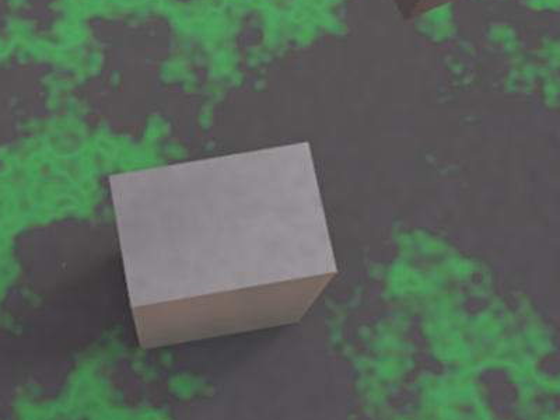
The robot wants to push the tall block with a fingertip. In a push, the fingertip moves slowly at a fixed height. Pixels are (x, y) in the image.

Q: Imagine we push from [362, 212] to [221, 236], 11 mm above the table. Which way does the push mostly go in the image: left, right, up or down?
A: left

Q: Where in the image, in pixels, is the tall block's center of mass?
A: [215, 257]

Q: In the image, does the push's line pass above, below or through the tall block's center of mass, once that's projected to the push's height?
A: Above it

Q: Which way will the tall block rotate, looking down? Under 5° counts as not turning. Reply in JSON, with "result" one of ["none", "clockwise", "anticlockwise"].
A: {"result": "anticlockwise"}
